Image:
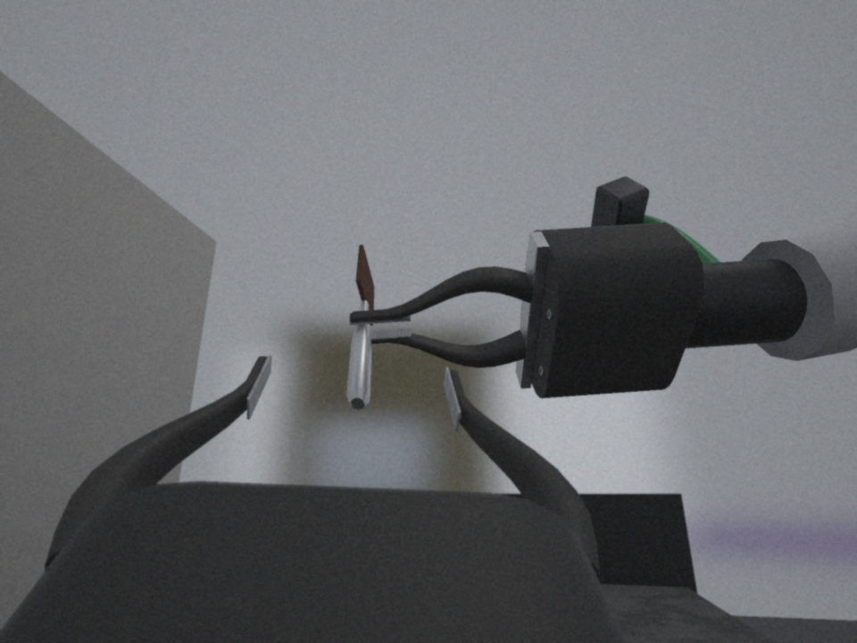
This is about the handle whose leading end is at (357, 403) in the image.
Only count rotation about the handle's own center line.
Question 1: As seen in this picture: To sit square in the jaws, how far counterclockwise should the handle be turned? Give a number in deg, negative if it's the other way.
-7
